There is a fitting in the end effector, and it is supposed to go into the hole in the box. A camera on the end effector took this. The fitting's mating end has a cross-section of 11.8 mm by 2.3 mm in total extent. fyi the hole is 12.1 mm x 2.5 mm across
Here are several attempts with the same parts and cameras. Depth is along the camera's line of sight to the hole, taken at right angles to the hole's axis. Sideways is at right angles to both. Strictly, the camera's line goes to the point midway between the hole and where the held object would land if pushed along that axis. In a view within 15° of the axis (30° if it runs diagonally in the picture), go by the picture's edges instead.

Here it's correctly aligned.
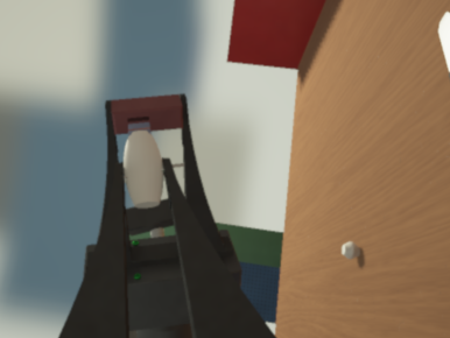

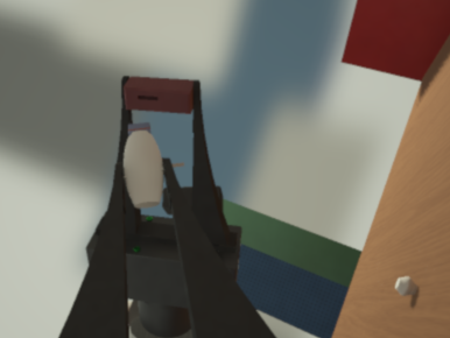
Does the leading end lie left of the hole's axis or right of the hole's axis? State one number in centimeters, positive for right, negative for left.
0.3
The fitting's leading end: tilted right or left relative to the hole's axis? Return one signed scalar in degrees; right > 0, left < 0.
-15
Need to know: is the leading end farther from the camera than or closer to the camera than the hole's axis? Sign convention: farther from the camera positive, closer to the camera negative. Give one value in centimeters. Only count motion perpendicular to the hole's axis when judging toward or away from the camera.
0.5
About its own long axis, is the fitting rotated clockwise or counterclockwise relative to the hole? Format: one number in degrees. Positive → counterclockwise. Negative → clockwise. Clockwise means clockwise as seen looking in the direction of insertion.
2
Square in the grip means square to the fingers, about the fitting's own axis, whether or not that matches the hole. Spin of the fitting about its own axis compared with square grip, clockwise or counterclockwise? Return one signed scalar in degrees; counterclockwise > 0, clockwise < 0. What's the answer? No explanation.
1

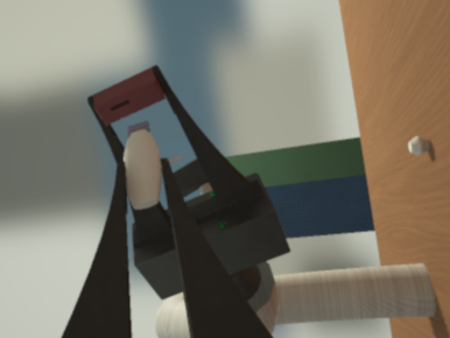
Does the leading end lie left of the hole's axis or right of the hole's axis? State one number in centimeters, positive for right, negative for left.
0.9
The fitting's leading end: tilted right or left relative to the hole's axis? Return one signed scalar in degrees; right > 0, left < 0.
2
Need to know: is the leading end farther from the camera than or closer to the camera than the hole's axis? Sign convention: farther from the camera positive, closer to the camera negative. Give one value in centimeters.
0.1
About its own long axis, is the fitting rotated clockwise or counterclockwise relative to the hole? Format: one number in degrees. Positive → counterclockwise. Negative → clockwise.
-8
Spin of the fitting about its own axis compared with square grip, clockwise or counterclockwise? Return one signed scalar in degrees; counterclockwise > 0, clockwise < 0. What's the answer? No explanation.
13

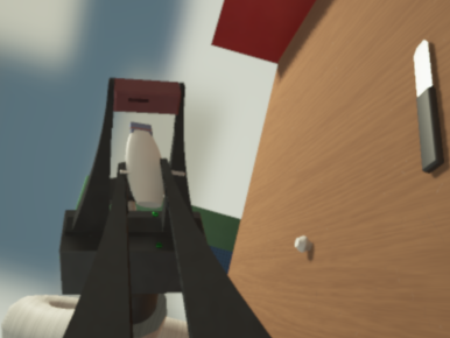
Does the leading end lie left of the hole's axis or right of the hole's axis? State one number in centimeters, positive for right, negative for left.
0.0
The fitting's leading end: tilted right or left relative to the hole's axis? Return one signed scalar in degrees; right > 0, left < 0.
-1
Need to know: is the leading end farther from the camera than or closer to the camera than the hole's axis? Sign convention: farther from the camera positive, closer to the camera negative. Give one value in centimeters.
0.0
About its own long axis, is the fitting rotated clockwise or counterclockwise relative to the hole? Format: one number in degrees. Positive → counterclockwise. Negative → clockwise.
-7
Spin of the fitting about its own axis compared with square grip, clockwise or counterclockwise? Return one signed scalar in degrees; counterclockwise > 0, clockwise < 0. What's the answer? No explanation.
-16
